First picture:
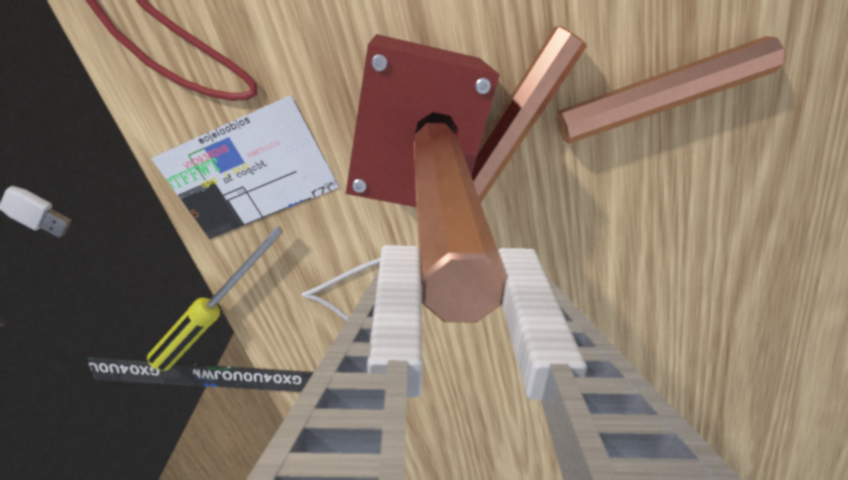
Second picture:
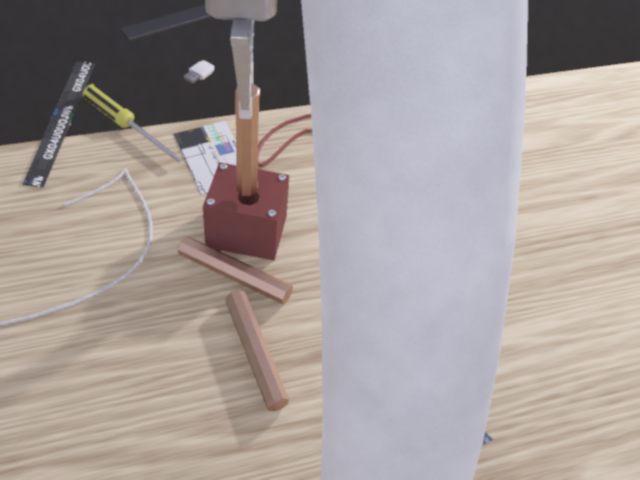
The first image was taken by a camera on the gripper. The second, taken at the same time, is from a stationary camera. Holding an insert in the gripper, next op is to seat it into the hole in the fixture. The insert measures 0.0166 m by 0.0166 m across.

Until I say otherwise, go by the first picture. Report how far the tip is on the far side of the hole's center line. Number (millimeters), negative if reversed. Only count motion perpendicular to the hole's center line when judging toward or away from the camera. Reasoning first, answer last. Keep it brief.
The first picture: tip at (435, 143), hole at (436, 134)
The second picture: tip at (247, 188), hole at (248, 196)
Let g be the gap along the axis, d the offset away from the first picture's camera, and s the offset to the right in the first picture
s ≈ -1.3 mm
In the first picture it looks 3.3 mm out along the axis: 0.27 g + 0.96 d + 0.01 s = 3.3
In the second picture it looks 6.8 mm out along the axis: 0.67 g - 0.15 d - 0.73 s = 6.8
Solving: g = 8.9 mm, d = 0.9 mm
Answer: +0.9

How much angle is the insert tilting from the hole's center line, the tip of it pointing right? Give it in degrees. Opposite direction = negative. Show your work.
Tip at (435, 143)
50 mm back along its center line: (444, 191)
If it were straight, that would be at (444, 191)
The difference has a component of 0.0 px left
At about 3.34 px/mm, that's 0.0 / 3.34 = 0.0 mm
Its tail end leans asin(0.0 / 50) = 0° that way
Answer: 0
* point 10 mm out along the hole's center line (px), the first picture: (438, 141)
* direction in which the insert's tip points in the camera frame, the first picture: [-0.02, -0.48, 0.88]
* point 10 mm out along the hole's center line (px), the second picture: (248, 188)
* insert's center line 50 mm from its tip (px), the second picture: (247, 144)
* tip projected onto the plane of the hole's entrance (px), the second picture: (246, 195)
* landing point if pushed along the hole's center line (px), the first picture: (433, 137)
